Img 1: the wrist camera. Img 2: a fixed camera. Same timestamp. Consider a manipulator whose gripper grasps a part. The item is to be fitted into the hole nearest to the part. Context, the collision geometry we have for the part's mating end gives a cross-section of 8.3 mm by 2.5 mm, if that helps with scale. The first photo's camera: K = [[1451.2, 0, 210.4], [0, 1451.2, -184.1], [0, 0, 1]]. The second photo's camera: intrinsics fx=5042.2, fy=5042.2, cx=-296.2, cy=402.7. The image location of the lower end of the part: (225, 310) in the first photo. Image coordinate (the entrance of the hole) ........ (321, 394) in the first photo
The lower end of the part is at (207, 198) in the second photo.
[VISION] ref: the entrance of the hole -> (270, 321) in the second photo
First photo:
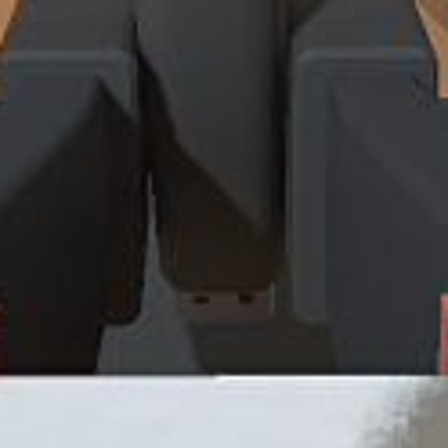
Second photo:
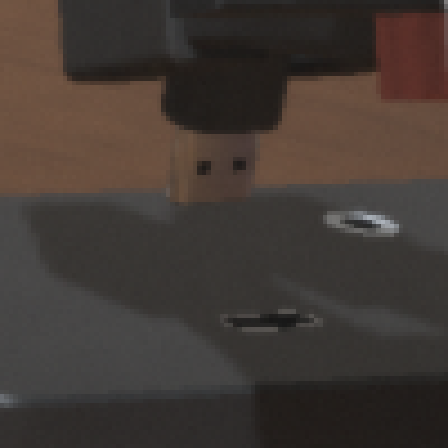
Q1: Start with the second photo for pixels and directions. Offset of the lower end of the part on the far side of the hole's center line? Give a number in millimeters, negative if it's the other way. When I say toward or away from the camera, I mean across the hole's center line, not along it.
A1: -4.8
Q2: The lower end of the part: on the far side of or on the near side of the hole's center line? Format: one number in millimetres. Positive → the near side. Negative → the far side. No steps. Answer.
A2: +4.8
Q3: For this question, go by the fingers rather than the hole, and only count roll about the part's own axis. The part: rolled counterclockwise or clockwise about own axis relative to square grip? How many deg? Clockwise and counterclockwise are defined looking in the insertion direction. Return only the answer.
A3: 0°
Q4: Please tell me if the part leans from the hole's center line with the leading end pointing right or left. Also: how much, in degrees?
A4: 0°
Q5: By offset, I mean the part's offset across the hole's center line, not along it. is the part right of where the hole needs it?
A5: no
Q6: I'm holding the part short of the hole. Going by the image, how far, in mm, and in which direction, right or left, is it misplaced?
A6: 7.0 mm, left
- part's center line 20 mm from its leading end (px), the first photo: (216, 151)
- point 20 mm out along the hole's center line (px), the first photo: (330, 246)
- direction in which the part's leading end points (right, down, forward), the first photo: [0.04, 0.81, 0.59]
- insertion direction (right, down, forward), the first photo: [0.01, 0.83, 0.56]
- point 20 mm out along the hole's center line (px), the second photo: (308, 99)
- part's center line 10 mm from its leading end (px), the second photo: (225, 86)
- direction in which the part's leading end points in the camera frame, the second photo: [-0.11, 0.93, 0.36]
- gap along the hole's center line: 11.2 mm
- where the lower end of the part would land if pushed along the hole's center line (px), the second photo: (187, 323)
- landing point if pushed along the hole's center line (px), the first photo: (225, 391)
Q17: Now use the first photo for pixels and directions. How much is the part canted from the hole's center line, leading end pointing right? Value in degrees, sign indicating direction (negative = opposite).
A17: +2
